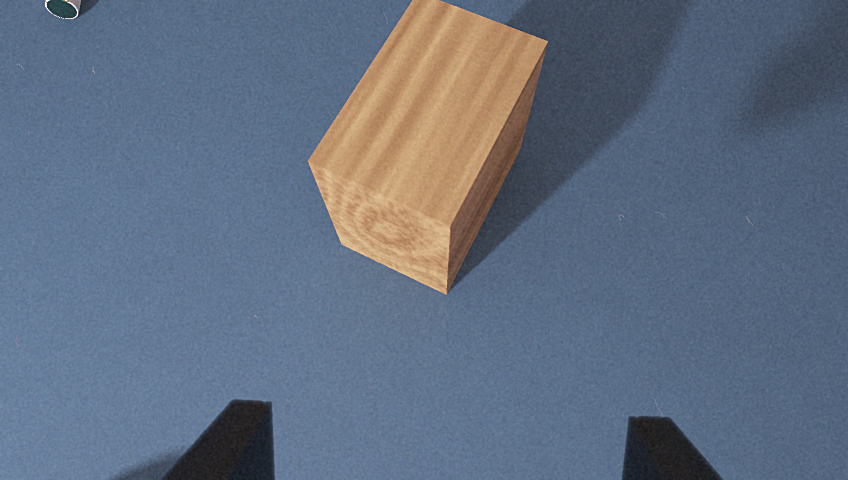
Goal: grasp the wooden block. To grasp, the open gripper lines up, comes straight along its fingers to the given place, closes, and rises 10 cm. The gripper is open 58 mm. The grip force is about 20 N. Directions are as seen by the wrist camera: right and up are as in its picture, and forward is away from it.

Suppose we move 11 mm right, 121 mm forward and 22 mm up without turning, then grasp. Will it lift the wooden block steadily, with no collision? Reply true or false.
false

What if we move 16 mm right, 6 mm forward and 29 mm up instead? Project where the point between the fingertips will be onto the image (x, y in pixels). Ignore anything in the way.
(537, 280)

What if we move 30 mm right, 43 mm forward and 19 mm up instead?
(567, 313)

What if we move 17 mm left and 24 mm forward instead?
(361, 417)

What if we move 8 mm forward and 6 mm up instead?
(445, 407)

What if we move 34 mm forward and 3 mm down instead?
(440, 414)

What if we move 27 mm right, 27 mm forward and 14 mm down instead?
(570, 478)
